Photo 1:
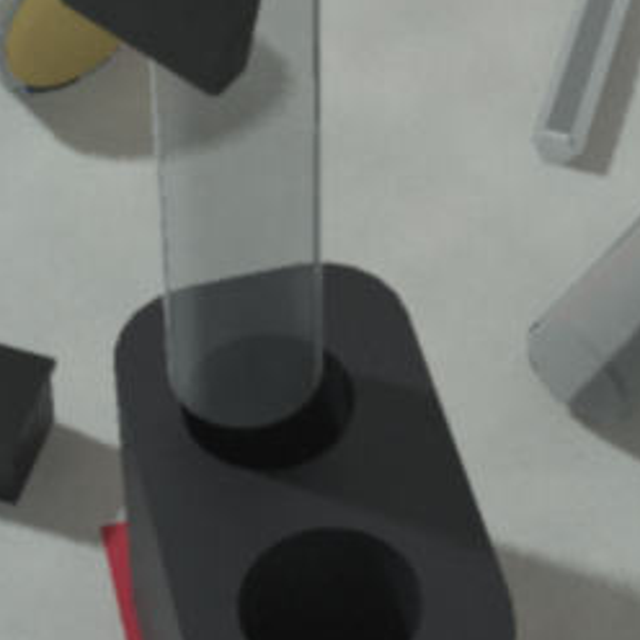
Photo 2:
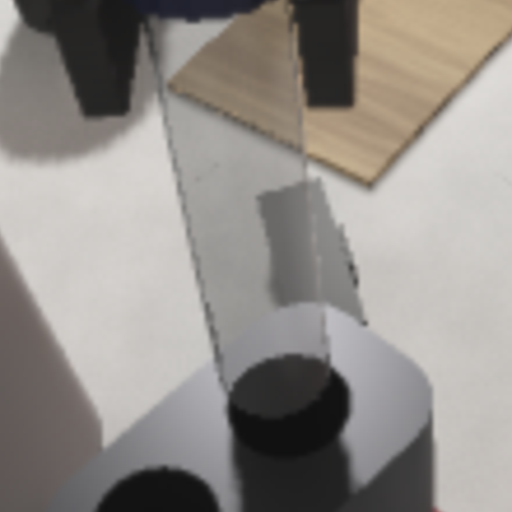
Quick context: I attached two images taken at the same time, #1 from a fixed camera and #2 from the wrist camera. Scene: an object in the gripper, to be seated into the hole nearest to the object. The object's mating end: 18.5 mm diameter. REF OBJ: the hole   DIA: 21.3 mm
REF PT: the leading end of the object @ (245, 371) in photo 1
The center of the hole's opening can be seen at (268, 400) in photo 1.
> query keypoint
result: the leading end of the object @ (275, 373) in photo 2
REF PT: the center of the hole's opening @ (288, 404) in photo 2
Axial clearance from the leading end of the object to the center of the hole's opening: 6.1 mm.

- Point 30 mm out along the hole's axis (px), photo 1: (264, 236)
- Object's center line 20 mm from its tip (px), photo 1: (242, 261)
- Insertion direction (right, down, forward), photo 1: [-0.05, 0.75, 0.66]
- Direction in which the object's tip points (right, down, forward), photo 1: [-0.05, 0.75, 0.66]
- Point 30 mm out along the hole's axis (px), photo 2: (269, 288)
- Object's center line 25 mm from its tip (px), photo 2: (257, 273)
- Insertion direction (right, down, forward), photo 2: [-0.06, 0.57, 0.82]
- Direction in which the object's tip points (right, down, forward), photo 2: [-0.06, 0.57, 0.82]
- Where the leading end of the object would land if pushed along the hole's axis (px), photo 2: (279, 395)
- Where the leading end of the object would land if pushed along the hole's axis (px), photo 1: (246, 403)

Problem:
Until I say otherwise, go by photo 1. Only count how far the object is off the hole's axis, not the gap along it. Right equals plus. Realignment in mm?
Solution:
2.6 mm

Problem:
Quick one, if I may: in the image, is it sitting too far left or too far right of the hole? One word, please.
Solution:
left
